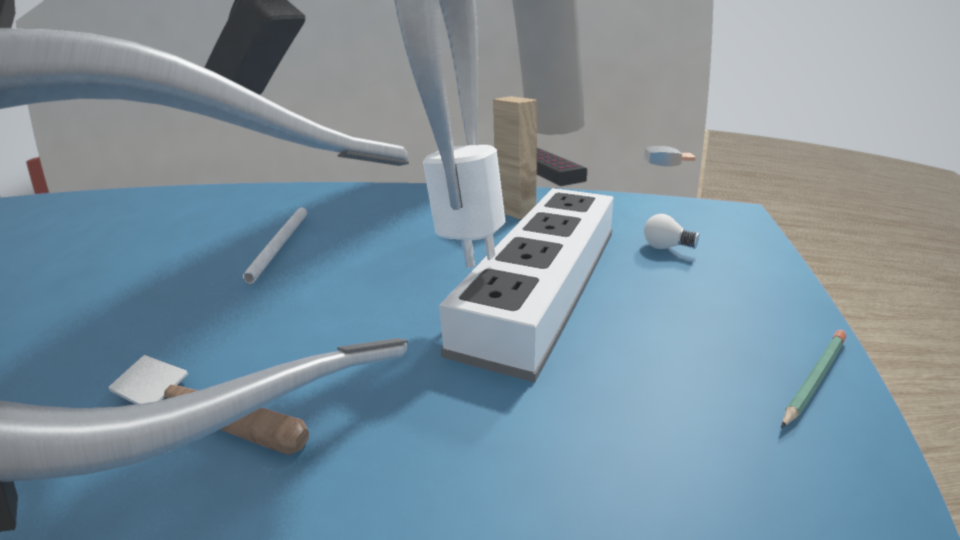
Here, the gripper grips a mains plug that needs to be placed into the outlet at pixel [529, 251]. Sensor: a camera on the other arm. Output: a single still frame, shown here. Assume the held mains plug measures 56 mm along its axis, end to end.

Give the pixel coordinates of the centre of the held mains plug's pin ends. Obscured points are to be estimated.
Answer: [475, 261]
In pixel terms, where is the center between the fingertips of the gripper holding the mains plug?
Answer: [468, 197]
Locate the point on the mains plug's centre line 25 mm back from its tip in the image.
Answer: [468, 214]
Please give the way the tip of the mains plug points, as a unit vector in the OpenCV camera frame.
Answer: [0.13, 0.90, 0.42]
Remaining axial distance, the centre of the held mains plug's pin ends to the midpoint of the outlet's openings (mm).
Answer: 3.9 mm
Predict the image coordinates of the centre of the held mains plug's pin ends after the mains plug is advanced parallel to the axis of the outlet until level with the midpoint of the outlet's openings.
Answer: [476, 268]
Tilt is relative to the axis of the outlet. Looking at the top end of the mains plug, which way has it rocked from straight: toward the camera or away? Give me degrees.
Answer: Away from the camera, 3°
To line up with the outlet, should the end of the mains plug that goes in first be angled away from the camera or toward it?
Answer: away
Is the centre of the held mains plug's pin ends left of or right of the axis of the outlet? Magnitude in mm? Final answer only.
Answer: 28.0 mm left
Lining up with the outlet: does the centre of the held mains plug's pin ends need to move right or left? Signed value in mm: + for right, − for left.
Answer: 28.0
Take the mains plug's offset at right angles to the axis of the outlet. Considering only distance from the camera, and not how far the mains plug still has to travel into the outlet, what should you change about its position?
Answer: Move it farther from the camera
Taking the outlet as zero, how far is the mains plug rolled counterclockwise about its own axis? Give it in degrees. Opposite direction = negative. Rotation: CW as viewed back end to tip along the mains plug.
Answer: -2
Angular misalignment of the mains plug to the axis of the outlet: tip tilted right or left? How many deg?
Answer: 6° right
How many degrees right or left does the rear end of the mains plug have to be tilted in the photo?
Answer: 6° right.
